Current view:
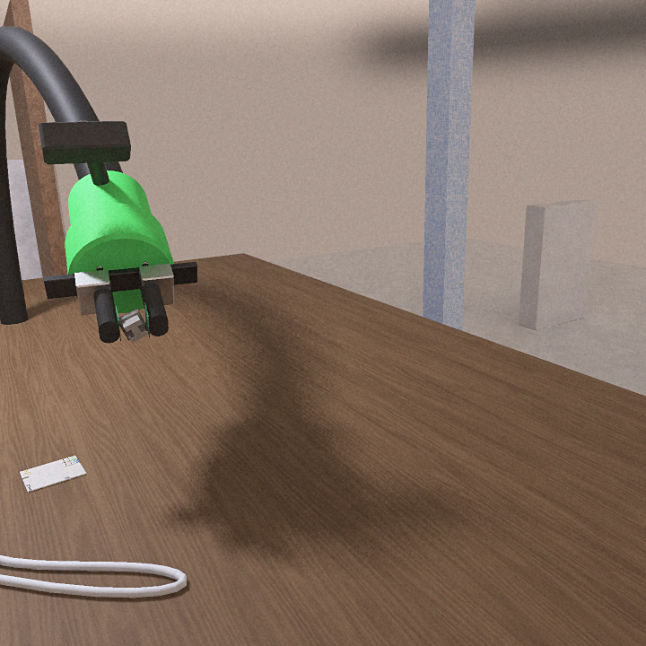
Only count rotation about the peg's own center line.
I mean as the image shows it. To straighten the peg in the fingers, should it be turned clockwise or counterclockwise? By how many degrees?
21° clockwise
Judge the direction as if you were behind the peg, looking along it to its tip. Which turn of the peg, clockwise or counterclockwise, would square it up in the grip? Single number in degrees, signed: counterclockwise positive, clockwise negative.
+21
